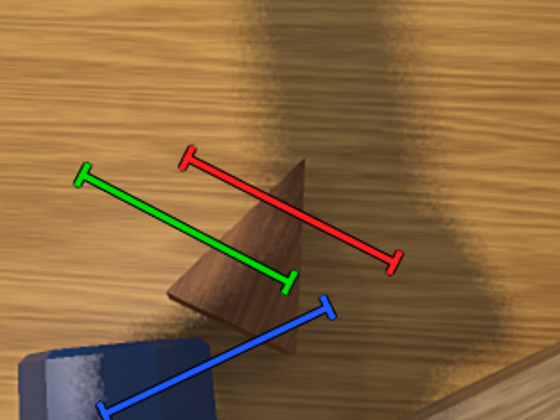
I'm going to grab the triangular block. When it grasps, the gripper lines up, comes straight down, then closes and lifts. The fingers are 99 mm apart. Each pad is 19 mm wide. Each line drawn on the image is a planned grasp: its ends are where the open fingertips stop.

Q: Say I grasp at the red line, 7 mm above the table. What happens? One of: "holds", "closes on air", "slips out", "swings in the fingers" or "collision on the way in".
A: holds
